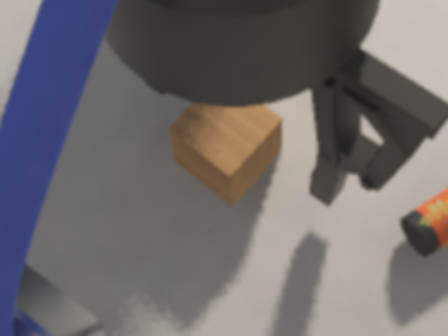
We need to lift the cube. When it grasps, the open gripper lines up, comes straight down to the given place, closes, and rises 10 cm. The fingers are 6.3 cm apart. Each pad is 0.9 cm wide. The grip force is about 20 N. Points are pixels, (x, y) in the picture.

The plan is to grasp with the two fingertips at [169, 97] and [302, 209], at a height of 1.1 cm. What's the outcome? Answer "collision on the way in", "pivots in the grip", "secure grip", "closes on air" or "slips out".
secure grip
